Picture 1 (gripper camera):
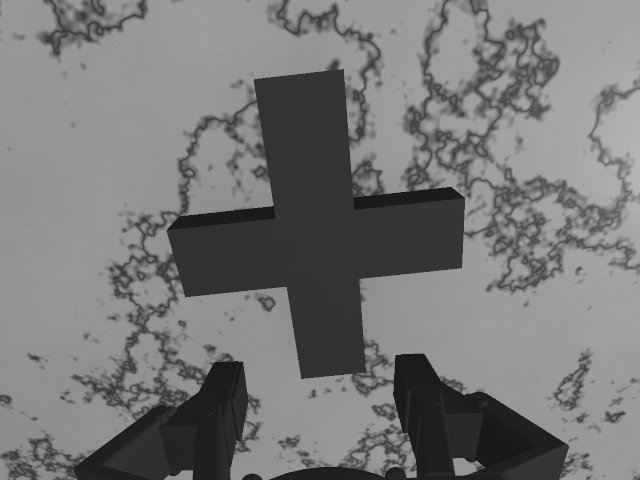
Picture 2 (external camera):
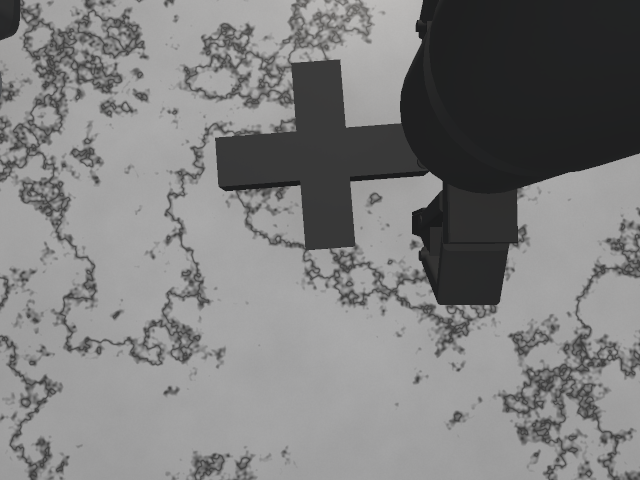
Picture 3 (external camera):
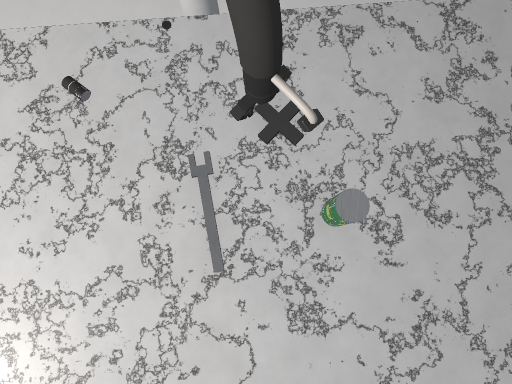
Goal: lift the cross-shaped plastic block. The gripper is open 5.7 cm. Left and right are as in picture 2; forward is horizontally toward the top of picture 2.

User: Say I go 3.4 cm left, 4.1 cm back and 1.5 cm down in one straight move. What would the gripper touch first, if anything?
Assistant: The cross-shaped plastic block
